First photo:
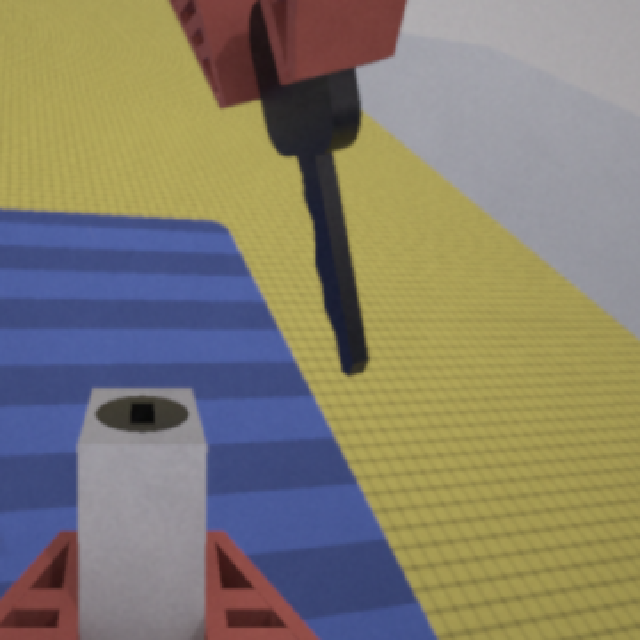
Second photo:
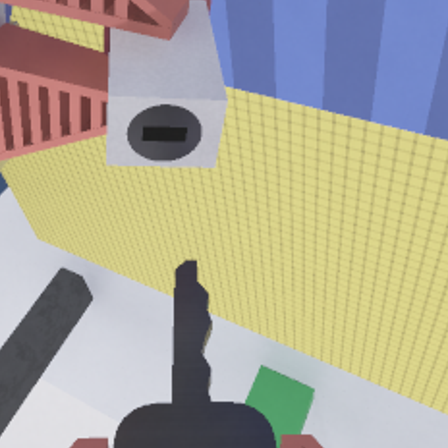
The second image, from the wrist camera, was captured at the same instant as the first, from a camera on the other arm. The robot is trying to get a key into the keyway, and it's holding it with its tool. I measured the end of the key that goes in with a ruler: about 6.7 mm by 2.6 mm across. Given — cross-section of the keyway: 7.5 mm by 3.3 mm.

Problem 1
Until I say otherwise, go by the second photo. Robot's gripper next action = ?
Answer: Swing the key's rear end 4° right and 15° to the far side, pivoting on its tip. Roll it 7° clockwise, as seen from its rear end. Move the key 2.7 mm left and 32.7 mm to the near side. Then slide it straight in.
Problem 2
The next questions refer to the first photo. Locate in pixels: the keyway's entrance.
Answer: (142, 412)
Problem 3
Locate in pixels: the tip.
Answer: (352, 372)
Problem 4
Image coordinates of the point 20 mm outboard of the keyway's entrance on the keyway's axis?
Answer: (142, 266)
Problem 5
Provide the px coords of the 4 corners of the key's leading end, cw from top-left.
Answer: (341, 372), (357, 367), (364, 372), (348, 377)
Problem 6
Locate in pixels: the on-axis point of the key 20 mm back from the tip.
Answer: (329, 245)
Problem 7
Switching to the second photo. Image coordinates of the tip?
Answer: (191, 264)
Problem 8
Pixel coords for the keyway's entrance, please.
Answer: (164, 134)
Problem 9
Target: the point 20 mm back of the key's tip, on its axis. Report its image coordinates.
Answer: (193, 341)
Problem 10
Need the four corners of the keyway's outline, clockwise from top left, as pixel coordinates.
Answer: (143, 125), (187, 127), (185, 142), (142, 140)
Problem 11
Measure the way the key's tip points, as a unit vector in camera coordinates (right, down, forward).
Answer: [-0.01, -0.43, 0.90]
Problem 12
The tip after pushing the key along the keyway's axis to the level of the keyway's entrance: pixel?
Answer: (190, 251)
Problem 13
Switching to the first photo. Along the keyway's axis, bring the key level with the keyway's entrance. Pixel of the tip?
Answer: (352, 392)
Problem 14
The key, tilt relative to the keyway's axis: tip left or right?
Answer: Right
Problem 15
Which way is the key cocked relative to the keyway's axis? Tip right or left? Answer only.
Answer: Right
